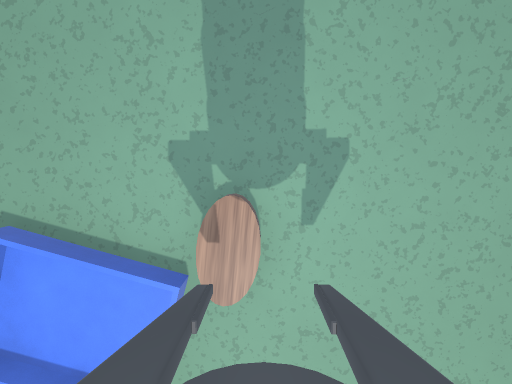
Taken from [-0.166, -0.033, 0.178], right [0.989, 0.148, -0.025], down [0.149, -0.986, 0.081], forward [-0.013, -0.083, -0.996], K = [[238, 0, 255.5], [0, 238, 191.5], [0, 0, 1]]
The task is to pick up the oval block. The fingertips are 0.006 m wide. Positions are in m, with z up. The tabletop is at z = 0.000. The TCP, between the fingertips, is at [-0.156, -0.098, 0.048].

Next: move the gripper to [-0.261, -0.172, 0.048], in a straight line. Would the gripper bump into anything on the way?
No

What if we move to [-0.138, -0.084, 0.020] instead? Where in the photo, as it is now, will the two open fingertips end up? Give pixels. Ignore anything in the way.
[250, 253] and [335, 253]

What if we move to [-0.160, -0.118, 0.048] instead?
[202, 321] and [301, 321]
